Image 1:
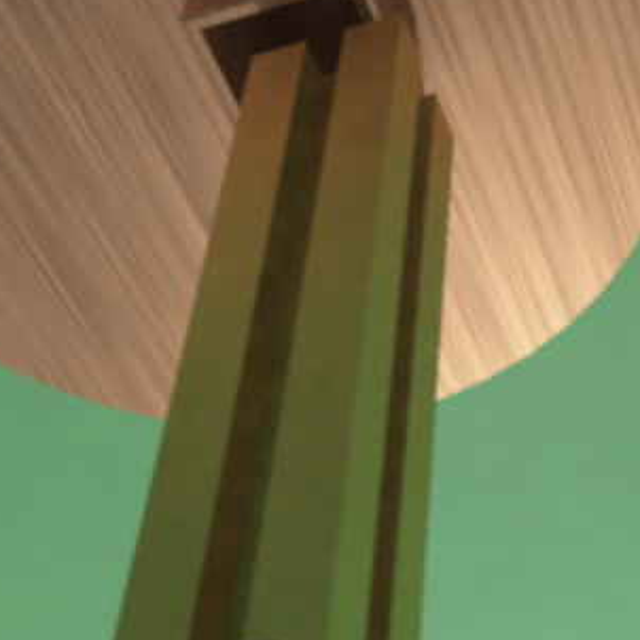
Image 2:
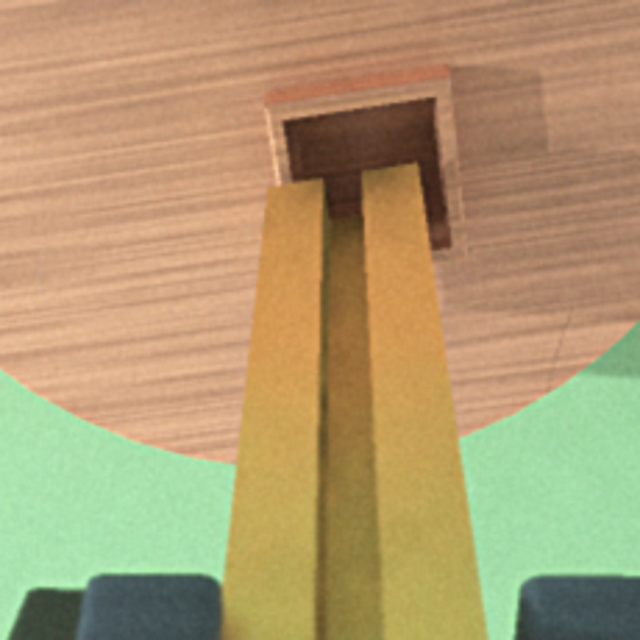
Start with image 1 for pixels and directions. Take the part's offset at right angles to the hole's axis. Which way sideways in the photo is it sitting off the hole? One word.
right
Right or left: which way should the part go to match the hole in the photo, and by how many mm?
Left, 5.5 mm
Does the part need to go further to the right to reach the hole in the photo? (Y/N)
N
